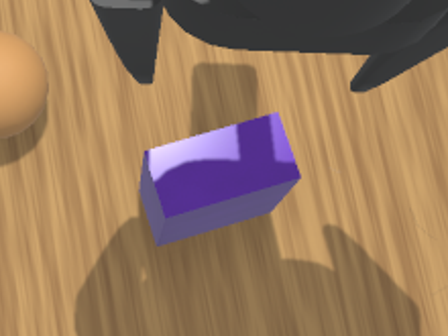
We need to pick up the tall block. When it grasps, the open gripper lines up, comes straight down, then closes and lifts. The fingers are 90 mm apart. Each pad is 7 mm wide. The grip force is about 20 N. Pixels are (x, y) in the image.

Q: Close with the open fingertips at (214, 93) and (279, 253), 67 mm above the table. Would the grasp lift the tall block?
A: Yes.
